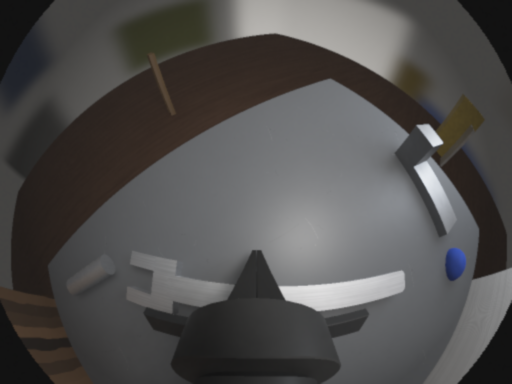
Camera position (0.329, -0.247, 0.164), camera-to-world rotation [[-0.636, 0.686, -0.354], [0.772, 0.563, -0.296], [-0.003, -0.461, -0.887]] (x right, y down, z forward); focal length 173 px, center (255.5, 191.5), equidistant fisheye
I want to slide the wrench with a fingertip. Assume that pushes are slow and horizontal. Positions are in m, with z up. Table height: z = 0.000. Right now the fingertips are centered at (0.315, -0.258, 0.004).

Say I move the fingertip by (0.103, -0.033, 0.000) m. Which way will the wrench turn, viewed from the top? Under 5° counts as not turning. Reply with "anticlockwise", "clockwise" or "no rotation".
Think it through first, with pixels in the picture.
The push goes from (256, 255) to (161, 307).
In the picture, it goes mostly left.
The center of mass is at (258, 298).
The push's line passes above the center of mass.
Pushing left, above the center of mass, turns it counterclockwise.
Answer: anticlockwise

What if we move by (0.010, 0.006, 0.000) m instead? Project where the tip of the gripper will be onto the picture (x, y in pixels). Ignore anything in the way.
(254, 268)

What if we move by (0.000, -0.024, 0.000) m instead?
(236, 239)

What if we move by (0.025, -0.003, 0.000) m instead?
(236, 274)
